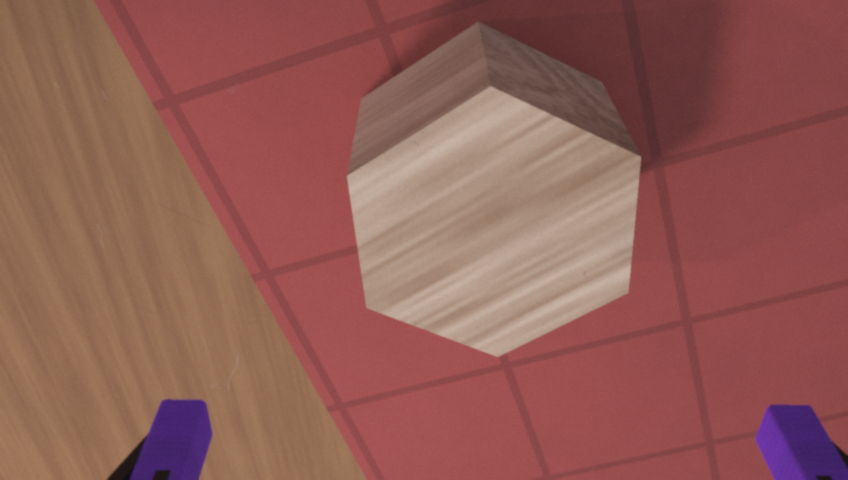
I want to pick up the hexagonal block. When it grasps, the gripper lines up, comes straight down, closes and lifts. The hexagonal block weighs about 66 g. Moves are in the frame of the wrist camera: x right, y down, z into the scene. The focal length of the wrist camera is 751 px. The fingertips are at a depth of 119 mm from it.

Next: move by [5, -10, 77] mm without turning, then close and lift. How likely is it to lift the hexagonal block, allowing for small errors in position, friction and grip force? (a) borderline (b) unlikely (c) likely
b

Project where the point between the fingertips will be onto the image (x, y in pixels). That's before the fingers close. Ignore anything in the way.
[482, 310]

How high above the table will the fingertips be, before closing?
15 mm
